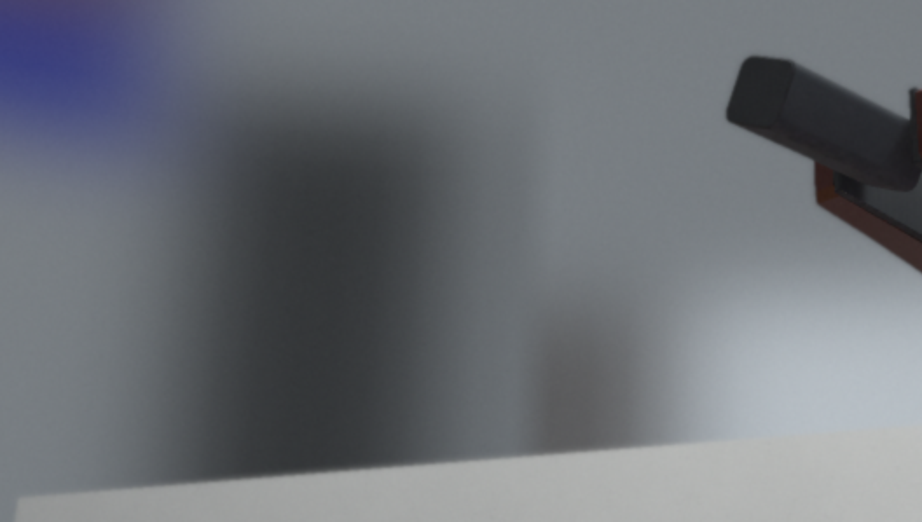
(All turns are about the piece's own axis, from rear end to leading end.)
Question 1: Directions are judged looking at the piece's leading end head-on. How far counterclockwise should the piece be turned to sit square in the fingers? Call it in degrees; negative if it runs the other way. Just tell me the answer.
28.1
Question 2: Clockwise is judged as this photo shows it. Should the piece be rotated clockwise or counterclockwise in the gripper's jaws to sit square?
Counterclockwise
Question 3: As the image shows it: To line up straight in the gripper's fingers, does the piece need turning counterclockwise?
Yes
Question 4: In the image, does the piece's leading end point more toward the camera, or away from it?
Toward
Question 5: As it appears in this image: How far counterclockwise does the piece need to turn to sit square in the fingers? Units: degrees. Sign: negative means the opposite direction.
28.1
